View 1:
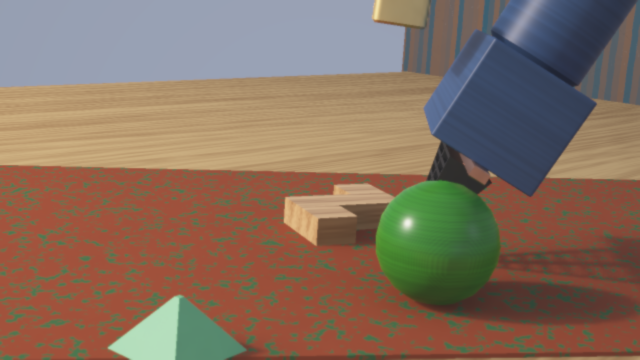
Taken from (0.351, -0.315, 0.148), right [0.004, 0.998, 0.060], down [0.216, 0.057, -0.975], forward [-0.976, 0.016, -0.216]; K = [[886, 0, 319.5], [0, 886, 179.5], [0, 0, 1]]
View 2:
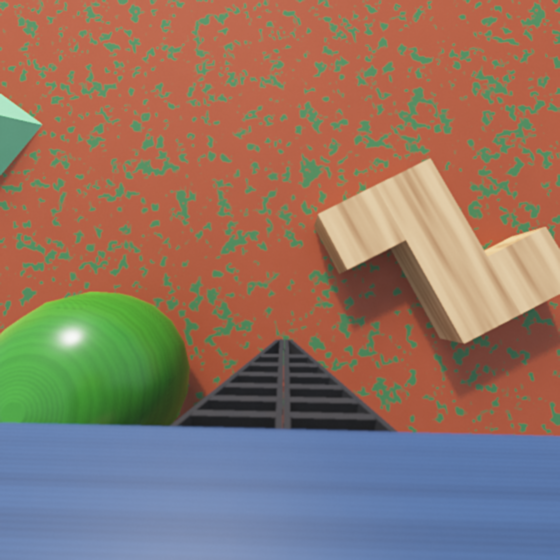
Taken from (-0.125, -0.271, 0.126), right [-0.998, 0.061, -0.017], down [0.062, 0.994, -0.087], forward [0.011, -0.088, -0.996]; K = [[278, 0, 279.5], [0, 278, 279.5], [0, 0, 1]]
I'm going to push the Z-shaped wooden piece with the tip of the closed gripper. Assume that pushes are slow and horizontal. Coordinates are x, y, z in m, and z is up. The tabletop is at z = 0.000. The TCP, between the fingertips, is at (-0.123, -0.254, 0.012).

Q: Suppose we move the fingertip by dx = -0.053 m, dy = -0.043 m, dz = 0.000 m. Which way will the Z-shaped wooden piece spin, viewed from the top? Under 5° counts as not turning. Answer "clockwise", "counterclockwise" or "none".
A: clockwise

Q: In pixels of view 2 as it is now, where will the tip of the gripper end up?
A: (403, 232)
